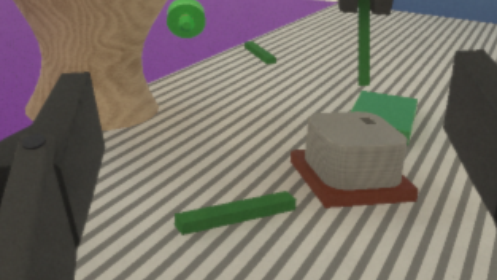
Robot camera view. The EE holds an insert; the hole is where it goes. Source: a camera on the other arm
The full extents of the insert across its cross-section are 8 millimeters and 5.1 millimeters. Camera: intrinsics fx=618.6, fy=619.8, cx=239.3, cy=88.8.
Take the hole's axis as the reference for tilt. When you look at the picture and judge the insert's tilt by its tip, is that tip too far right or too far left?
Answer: The tip is too far right.

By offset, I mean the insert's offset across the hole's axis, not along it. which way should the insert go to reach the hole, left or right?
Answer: right

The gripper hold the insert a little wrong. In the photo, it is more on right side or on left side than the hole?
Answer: Left side

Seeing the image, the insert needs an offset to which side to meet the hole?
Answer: The right

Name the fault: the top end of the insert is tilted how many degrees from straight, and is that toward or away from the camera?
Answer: 9 degrees away from the camera

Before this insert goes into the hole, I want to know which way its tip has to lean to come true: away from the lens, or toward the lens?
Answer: Away from the lens

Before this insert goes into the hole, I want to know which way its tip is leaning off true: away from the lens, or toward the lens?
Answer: Toward the lens
